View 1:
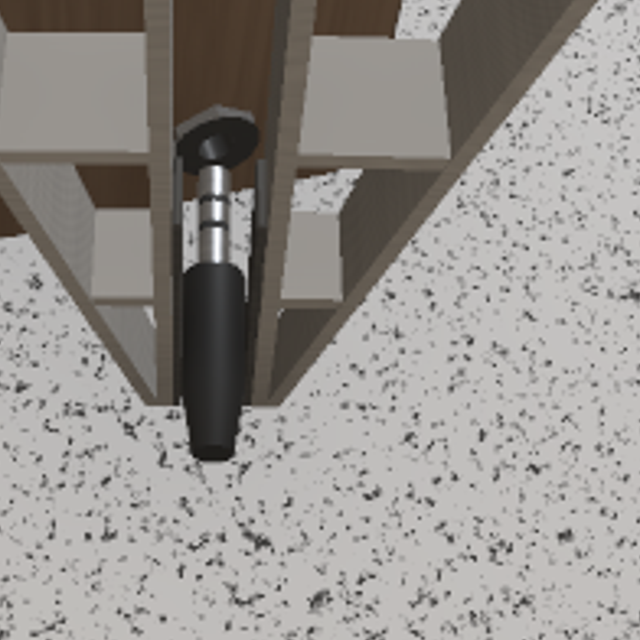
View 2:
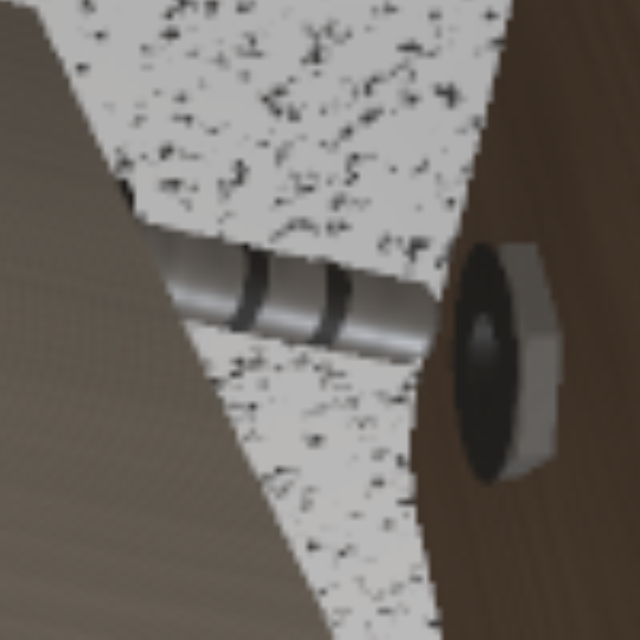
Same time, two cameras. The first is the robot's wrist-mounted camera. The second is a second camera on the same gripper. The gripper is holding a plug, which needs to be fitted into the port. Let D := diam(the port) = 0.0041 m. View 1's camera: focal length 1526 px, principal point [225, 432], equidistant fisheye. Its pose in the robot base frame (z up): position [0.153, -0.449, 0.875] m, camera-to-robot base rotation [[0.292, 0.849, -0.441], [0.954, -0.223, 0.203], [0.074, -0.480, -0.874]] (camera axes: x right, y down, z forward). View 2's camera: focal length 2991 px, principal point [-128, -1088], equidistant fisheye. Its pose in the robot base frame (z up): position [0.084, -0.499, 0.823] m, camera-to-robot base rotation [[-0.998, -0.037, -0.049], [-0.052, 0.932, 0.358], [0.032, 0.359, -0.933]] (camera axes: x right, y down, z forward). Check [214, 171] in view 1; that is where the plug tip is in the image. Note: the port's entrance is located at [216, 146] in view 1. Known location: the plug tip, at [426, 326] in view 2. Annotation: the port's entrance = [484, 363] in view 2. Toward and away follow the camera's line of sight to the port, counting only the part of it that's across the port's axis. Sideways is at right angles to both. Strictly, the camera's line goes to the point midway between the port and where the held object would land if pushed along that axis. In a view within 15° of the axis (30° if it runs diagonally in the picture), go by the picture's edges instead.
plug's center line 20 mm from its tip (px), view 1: [213, 325]
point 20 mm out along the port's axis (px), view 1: [271, 289]
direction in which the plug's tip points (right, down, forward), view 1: [0.00, -0.90, 0.44]
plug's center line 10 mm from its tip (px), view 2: [197, 278]
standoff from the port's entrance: 2.3 mm
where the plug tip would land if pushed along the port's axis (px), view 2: [481, 323]
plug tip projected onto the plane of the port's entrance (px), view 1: [208, 156]
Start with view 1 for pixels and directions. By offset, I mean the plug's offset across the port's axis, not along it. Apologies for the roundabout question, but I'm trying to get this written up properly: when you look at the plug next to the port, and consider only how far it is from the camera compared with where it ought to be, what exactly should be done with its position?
Move it closer to the camera
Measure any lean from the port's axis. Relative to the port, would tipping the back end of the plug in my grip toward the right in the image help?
Yes
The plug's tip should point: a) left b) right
a
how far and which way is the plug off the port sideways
1.2 mm left
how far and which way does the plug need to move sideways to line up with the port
1.2 mm right
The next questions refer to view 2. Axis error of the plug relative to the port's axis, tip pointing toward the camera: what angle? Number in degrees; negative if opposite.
-11
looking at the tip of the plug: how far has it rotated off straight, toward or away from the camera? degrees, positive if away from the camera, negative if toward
+11°
